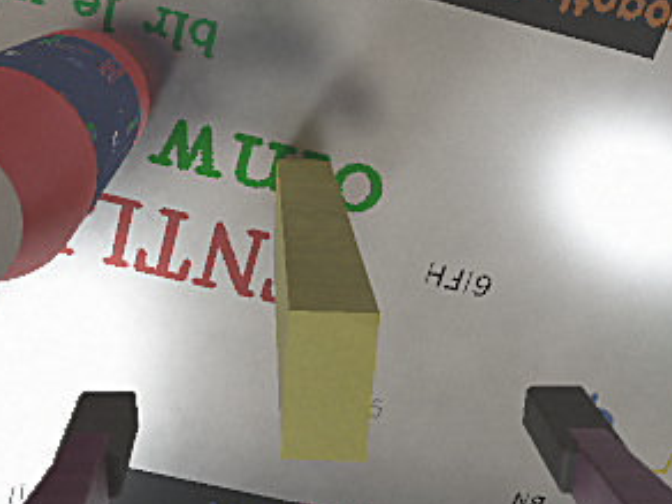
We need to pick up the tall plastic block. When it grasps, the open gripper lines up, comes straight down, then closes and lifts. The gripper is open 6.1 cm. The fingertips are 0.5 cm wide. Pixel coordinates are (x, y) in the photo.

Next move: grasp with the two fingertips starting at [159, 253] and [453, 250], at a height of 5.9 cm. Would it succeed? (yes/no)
yes
